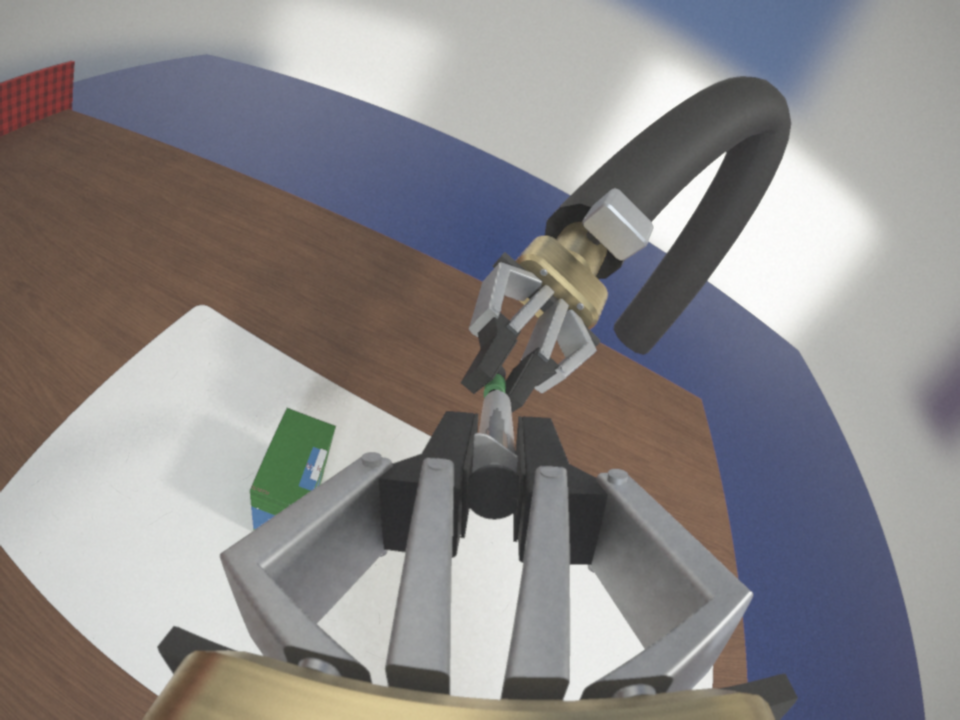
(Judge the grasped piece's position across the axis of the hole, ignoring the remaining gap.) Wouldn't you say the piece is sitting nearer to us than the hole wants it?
Yes
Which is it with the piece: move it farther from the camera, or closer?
Move it farther from the camera, 4.6 mm.
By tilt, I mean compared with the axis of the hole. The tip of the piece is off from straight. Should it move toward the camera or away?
toward
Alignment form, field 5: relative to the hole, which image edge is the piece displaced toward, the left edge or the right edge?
Right edge
